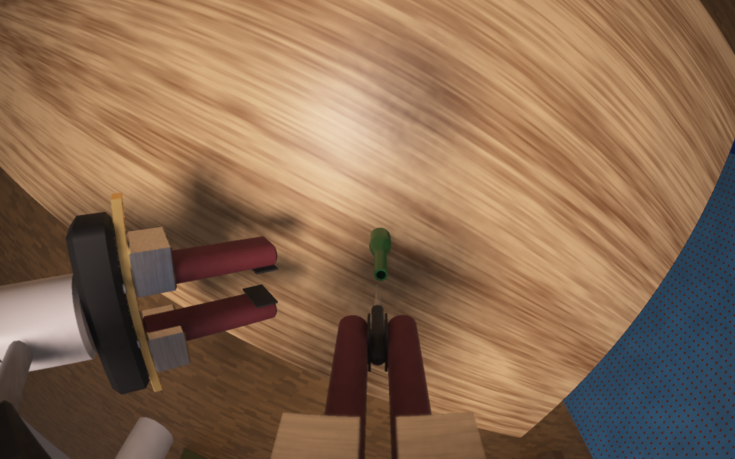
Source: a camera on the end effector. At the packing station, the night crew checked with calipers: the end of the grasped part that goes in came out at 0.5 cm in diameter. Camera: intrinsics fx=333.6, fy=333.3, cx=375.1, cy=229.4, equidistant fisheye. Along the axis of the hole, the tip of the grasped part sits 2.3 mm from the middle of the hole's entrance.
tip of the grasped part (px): (377, 285)
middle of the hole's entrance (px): (381, 274)
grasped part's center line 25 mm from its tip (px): (377, 308)
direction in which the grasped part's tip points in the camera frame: [0.00, -0.34, 0.94]
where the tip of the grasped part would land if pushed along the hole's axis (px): (377, 283)
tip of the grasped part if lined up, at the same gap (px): (381, 276)

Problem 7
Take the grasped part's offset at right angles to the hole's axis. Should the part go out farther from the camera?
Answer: No
